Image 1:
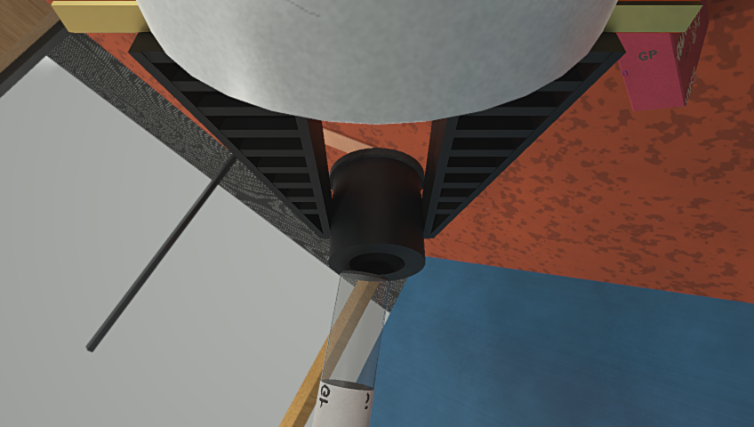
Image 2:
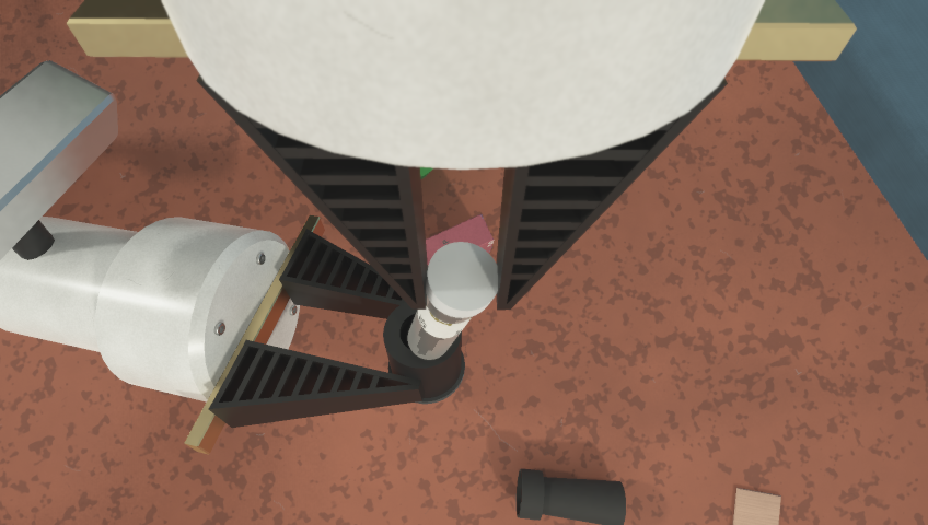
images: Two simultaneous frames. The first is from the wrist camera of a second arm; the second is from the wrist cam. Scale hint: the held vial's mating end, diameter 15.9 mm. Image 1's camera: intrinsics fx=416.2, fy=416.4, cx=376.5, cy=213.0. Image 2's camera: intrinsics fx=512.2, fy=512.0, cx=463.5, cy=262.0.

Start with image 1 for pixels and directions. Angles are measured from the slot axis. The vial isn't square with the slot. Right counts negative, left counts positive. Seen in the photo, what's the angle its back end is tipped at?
9°
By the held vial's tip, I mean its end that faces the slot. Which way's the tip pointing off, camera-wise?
Toward the camera.
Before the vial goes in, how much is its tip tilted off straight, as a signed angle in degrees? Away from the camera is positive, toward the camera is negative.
-14°
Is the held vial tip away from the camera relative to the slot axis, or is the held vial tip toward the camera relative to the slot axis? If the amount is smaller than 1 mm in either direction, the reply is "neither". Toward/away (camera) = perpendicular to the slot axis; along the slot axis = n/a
away
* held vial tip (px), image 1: [365, 275]
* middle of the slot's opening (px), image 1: [377, 264]
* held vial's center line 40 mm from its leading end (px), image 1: [342, 413]
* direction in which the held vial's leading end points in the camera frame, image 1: [0.16, -0.95, 0.27]
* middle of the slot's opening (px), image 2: [422, 331]
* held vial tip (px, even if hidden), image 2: [428, 339]
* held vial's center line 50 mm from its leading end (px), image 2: [453, 295]
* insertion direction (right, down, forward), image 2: [-0.01, 0.58, 0.81]
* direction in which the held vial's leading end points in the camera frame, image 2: [-0.20, 0.39, 0.90]
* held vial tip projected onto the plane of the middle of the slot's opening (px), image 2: [429, 341]
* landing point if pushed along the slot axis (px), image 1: [365, 268]
